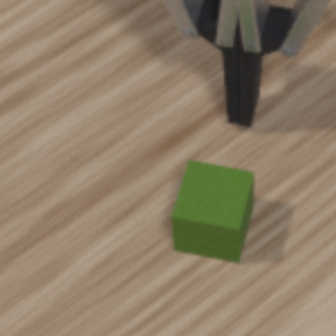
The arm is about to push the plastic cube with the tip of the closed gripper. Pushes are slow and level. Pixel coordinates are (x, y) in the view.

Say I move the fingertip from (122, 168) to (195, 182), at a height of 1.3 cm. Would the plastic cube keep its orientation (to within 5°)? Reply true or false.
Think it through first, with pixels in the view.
In the view, it goes mostly right.
The center of mass is at (213, 211).
The push's line passes above the center of mass.
Pushing right, above the center of mass, turns it clockwise.
Answer: false
